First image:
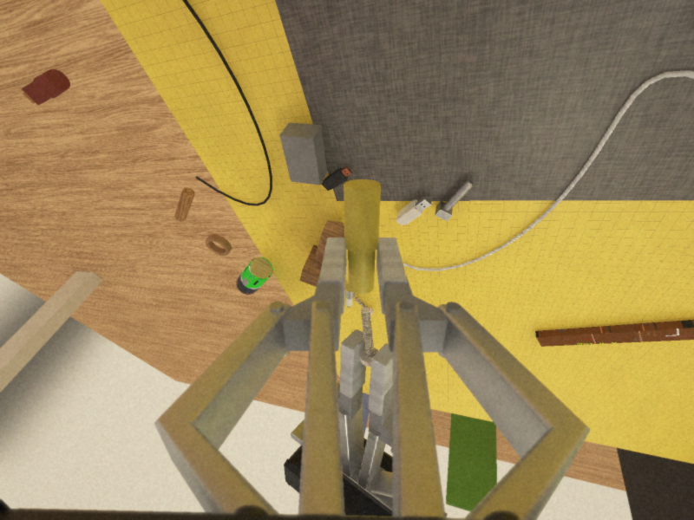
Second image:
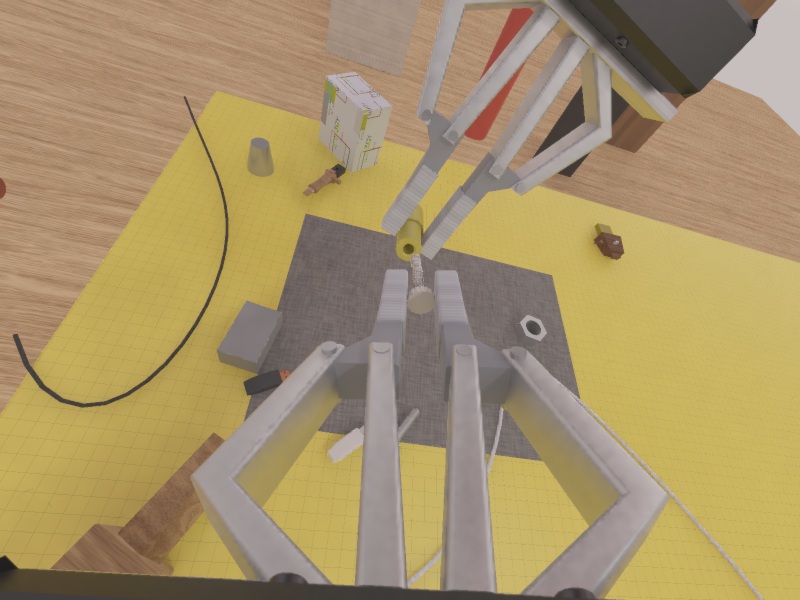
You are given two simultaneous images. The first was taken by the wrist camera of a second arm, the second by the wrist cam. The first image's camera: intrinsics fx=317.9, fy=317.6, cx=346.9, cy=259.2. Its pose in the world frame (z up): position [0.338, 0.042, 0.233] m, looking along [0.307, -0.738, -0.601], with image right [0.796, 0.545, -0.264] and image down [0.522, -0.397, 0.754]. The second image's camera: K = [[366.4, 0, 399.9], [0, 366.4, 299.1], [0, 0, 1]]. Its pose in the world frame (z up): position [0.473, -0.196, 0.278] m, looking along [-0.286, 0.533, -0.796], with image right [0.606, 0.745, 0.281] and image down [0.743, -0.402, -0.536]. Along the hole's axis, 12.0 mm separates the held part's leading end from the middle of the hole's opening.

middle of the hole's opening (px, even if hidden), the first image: (361, 287)
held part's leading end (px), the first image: (365, 309)
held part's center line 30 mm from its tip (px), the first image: (369, 350)
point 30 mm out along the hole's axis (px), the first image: (360, 331)
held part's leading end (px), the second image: (415, 258)
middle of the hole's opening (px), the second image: (408, 250)
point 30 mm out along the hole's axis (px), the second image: (406, 278)
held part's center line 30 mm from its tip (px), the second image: (420, 293)
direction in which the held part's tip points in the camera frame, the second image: [-0.03, -0.59, 0.81]
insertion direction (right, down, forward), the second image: [0.04, -0.54, 0.84]
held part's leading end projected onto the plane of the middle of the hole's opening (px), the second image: (415, 247)
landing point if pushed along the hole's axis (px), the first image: (365, 290)
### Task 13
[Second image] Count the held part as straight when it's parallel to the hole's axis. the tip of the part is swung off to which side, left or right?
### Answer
left
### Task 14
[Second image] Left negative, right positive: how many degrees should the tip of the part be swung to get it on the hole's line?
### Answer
5°
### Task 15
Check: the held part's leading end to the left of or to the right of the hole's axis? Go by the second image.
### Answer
right
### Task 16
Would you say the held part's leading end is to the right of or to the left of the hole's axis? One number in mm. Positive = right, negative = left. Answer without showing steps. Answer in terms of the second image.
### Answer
4
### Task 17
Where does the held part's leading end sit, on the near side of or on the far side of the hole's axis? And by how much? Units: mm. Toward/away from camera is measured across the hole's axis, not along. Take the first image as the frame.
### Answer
near side, 3 mm
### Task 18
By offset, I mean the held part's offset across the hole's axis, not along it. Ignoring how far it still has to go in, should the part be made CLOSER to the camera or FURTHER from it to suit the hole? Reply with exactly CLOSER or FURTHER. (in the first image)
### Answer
FURTHER
